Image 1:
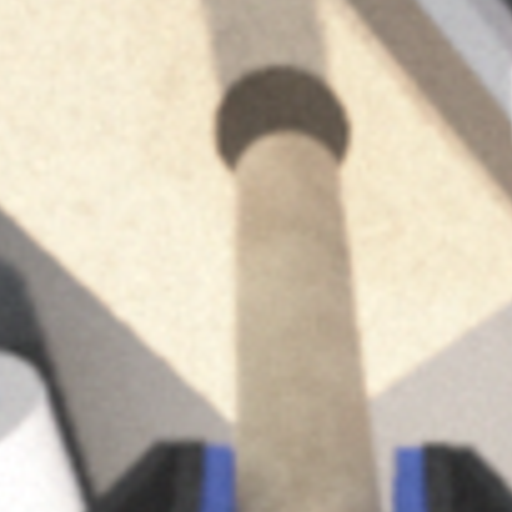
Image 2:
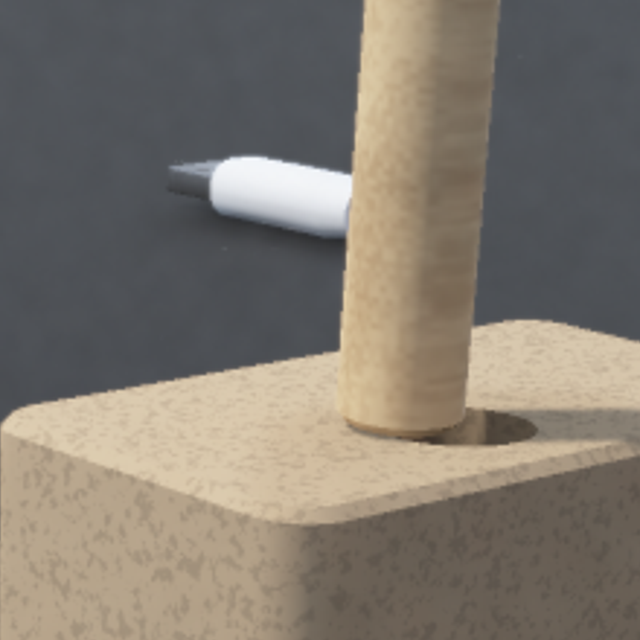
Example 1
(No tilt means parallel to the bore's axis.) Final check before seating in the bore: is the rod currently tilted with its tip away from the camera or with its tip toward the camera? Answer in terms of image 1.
It is tilted with its tip 2° away from the camera.

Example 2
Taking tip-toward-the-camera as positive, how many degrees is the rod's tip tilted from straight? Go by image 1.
-2 degrees

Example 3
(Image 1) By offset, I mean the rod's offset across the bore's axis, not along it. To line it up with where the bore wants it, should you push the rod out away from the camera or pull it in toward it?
Pull in

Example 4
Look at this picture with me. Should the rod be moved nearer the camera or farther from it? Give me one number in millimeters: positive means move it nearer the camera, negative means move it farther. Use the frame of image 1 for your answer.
+4.3 mm

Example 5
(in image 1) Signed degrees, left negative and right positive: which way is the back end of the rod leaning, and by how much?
+3°

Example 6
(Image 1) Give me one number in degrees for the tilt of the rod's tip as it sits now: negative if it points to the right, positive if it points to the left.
+3°

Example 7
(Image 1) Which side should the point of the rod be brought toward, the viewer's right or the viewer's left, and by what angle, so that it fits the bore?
The viewer's right, 3°
